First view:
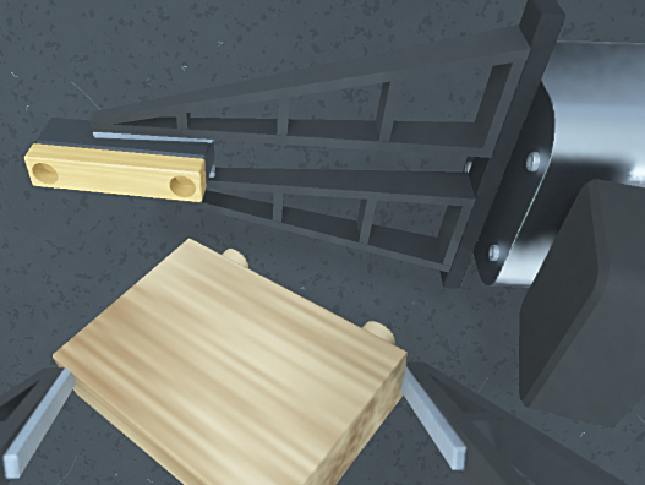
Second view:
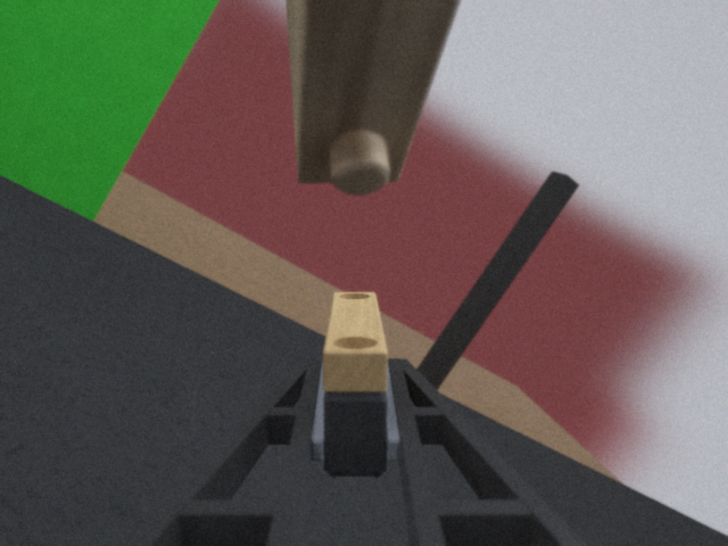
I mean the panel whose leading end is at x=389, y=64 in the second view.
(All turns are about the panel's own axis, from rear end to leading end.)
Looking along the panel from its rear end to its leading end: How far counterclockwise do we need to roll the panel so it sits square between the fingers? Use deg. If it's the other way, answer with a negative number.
-11.9
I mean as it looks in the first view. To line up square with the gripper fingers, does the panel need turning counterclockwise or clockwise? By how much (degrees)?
Clockwise, 11.9°
